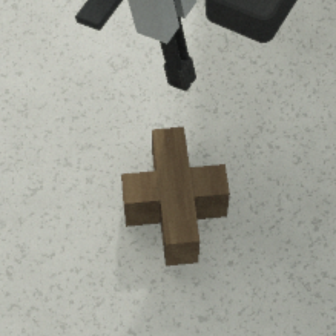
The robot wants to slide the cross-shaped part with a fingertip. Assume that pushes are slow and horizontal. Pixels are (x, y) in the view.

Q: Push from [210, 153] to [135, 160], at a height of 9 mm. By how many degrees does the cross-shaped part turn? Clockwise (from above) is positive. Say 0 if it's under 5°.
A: -47
